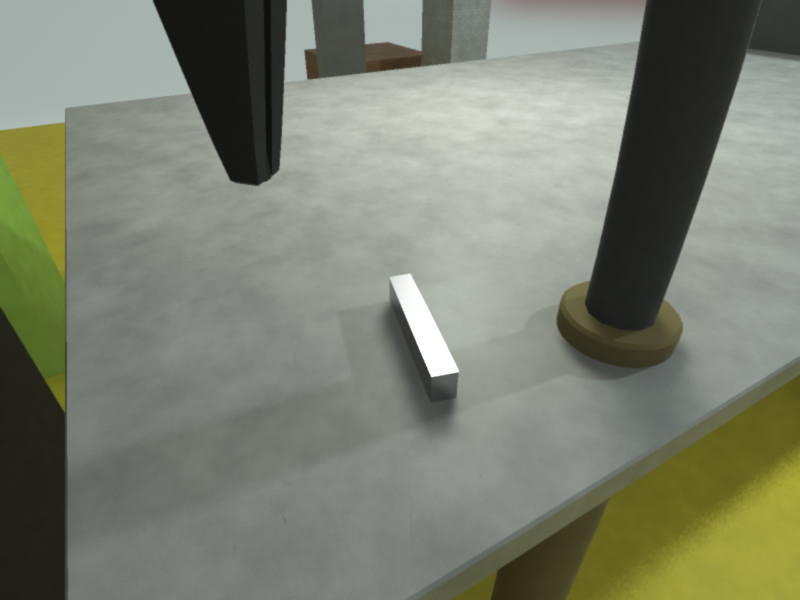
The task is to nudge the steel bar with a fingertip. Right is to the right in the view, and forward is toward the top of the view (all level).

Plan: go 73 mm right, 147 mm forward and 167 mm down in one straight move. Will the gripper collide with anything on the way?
Yes.
